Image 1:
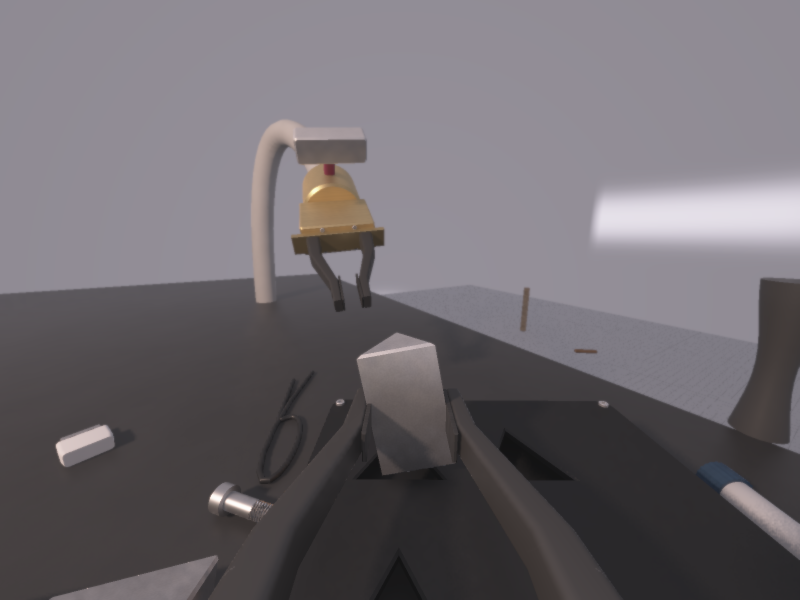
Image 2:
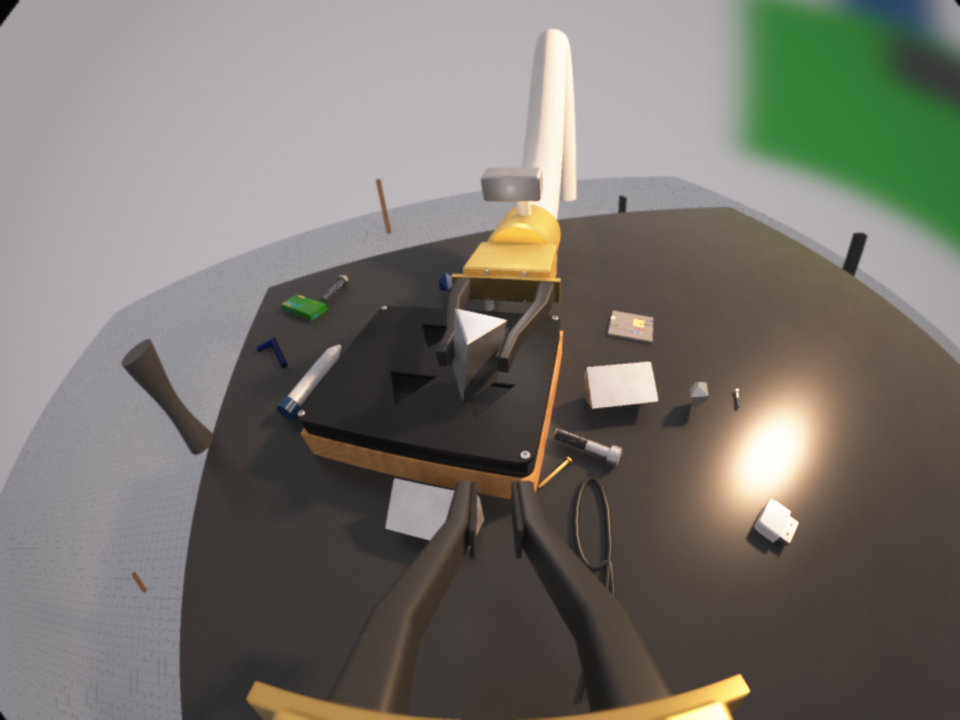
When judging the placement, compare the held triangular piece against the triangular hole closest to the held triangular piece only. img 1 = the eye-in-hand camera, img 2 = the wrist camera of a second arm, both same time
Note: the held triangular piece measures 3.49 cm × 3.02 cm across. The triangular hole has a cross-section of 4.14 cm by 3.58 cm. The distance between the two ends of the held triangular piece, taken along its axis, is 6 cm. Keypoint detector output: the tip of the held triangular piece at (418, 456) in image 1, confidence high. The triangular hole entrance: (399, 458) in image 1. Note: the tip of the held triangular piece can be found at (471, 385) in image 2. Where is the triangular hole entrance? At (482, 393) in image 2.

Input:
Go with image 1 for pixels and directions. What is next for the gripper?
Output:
Swing the held triangular piece's top 11° right and 3° toward the camera, pivoting on its tip. Shift the held triangular piece 9.4 mm left and 2.5 mm away from the camera. Then slide it straight in.
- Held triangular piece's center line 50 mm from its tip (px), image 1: (399, 362)
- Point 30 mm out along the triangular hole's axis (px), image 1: (400, 406)
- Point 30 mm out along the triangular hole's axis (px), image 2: (478, 361)
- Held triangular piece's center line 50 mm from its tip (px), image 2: (475, 334)
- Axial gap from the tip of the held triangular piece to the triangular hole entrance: 3.9 mm
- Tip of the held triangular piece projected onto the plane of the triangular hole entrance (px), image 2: (471, 388)
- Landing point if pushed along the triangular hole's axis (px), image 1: (418, 463)
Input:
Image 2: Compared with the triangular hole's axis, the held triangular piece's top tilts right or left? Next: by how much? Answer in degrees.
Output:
Right, 9°
